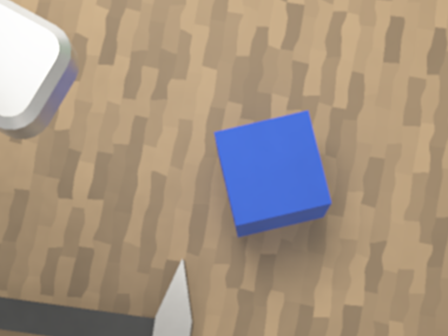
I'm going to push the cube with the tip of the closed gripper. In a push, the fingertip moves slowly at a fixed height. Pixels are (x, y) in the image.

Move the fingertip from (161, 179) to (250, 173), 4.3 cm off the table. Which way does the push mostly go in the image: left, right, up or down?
right

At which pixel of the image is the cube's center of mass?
(271, 176)

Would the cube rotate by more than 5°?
No
